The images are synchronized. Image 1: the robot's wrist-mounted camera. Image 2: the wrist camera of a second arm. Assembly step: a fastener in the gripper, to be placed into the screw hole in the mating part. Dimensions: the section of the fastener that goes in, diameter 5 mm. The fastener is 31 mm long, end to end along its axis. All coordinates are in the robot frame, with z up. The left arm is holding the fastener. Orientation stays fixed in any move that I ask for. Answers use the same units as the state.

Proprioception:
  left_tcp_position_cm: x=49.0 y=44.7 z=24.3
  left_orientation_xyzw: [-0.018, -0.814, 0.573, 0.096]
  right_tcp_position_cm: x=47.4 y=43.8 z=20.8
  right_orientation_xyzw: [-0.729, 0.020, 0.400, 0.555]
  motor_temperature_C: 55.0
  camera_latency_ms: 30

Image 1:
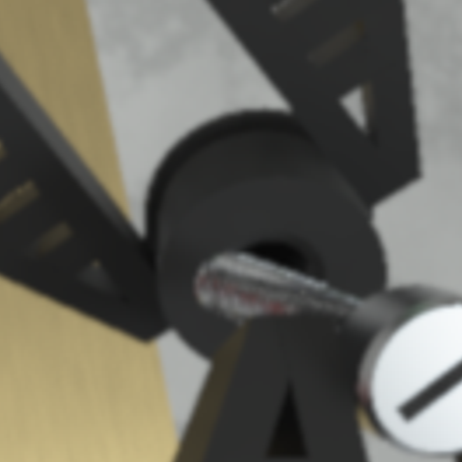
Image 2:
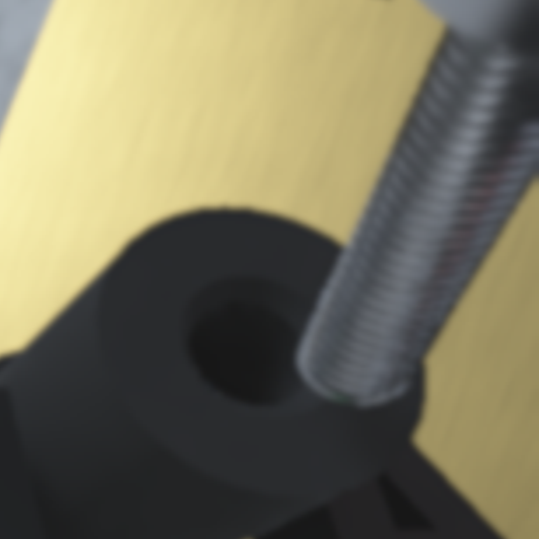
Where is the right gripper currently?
x=47.4 y=43.8 z=20.8
